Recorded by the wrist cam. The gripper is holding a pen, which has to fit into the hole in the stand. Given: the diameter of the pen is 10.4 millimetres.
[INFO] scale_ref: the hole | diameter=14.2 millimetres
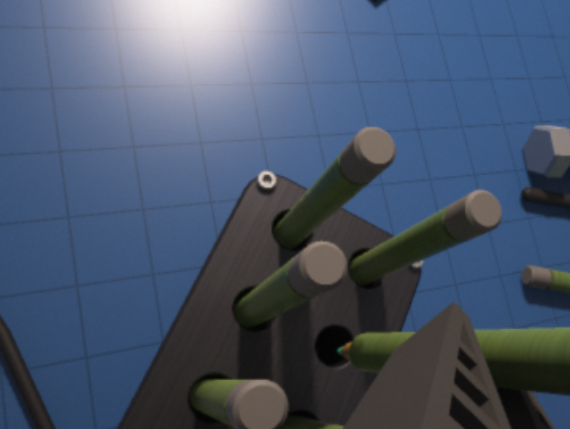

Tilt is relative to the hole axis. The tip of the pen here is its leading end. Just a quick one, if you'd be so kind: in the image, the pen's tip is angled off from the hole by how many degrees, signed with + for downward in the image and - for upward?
-4°
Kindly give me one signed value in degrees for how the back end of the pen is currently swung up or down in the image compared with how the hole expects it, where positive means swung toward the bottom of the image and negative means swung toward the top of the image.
+4°
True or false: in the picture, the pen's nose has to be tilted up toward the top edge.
False
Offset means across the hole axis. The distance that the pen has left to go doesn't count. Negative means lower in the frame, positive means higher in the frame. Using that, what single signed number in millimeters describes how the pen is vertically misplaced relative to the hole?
-1.6 mm
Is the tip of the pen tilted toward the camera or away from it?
toward
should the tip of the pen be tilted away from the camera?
yes
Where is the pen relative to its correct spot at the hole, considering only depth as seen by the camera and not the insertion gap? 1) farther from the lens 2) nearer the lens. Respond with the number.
2
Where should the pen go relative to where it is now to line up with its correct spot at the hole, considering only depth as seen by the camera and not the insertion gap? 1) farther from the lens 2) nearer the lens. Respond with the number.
1
